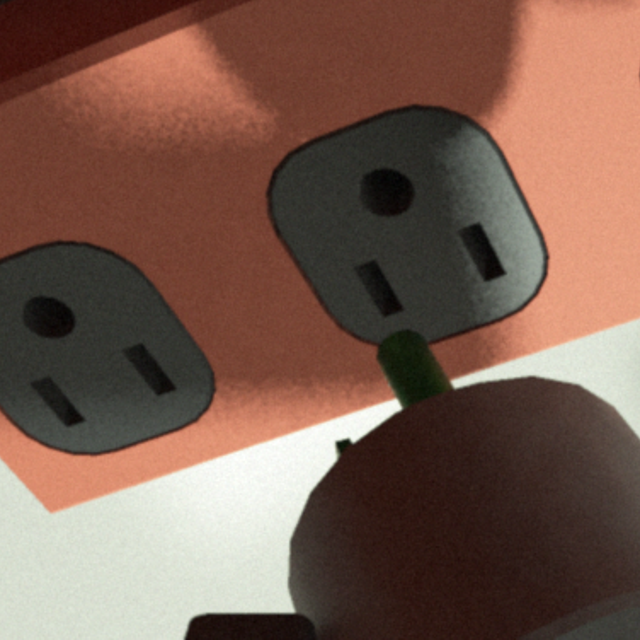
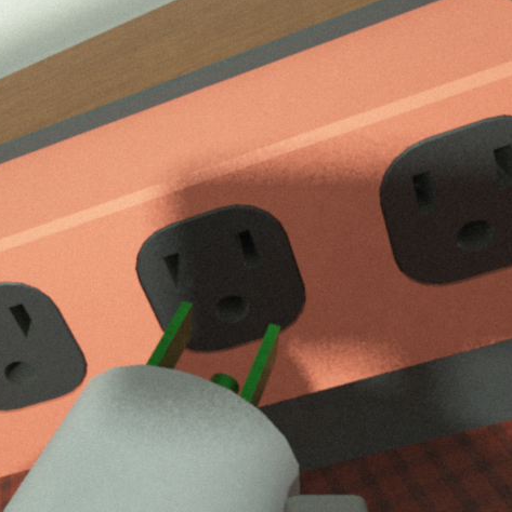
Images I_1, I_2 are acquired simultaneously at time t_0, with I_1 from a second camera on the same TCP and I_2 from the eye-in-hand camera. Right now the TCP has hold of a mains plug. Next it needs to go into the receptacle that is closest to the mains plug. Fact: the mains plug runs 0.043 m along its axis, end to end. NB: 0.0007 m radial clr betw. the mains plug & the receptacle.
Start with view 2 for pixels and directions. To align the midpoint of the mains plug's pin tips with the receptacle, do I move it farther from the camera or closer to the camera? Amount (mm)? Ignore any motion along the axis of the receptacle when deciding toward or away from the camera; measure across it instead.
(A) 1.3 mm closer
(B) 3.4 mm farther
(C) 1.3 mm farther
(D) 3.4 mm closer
B

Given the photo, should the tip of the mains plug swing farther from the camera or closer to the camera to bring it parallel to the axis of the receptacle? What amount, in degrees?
Farther, 1 degree

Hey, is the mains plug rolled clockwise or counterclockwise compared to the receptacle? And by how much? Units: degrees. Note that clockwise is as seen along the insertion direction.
Clockwise, 22 degrees

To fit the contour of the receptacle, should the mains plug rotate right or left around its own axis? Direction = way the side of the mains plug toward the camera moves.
Left

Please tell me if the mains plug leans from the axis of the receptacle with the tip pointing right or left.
Right

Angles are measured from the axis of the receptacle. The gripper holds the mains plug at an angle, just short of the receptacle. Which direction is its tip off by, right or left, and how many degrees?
Right, 23 degrees
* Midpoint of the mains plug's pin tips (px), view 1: (405, 402)
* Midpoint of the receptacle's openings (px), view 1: (410, 235)
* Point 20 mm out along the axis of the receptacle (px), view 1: (393, 350)
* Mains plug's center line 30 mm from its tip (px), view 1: (526, 626)
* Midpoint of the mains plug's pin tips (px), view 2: (227, 354)
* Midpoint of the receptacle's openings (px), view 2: (221, 284)
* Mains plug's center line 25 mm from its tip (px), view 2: (165, 488)
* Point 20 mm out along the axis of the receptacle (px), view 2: (232, 356)
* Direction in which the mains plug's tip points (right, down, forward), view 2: [0.40, -0.55, 0.74]
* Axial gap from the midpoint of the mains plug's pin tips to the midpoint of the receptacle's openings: 23.6 mm
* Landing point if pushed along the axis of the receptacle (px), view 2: (216, 268)
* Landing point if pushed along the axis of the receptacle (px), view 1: (423, 260)

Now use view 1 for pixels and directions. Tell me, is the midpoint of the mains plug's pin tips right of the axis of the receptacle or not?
Yes

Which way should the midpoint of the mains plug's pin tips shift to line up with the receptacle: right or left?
Left
